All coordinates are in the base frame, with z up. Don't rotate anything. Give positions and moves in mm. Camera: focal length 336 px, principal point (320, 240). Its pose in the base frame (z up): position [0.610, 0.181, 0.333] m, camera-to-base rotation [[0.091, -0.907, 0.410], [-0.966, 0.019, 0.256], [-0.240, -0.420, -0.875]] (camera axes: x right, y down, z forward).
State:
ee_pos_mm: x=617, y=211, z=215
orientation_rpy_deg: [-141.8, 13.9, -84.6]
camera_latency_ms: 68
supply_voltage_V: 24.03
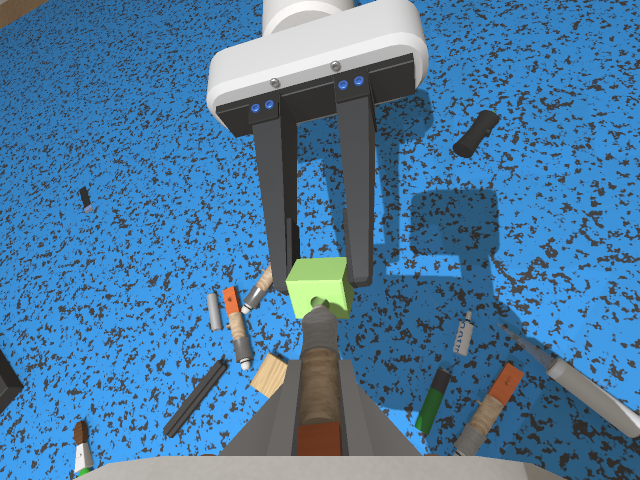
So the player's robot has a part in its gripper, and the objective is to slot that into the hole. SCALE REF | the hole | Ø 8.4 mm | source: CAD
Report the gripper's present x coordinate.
617
